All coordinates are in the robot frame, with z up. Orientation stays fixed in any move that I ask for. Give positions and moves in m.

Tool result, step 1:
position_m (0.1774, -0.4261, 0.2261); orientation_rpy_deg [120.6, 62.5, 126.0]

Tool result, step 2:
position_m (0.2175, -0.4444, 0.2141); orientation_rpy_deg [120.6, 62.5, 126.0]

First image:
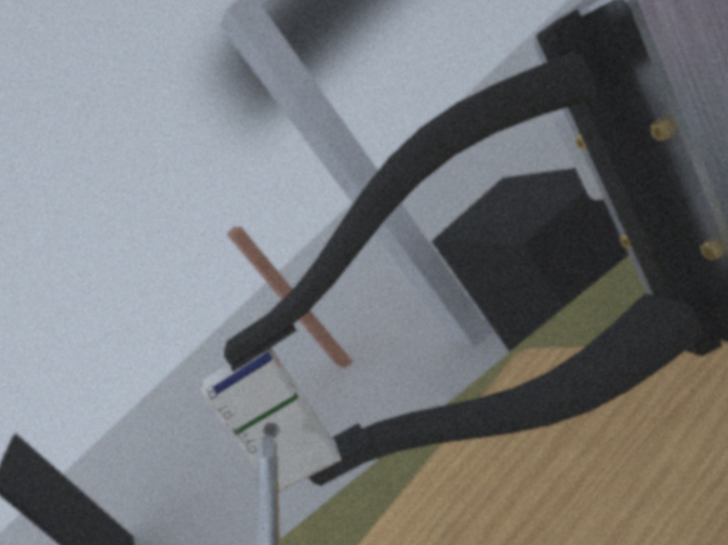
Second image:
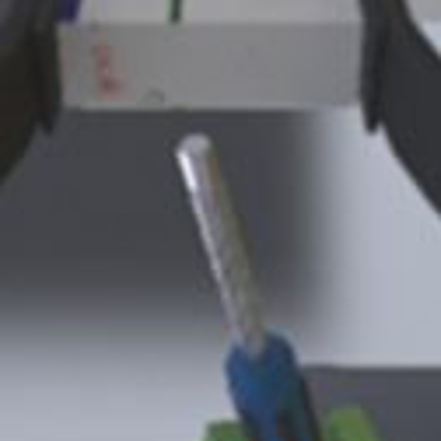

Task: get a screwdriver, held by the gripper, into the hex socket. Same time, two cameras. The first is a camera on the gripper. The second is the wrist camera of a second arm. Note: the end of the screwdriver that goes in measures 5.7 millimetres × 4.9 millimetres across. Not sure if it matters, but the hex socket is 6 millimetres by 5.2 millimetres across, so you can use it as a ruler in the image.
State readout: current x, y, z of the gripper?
(0.2175, -0.4444, 0.2141)

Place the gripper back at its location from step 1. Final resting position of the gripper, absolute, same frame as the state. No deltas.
(0.1774, -0.4261, 0.2261)
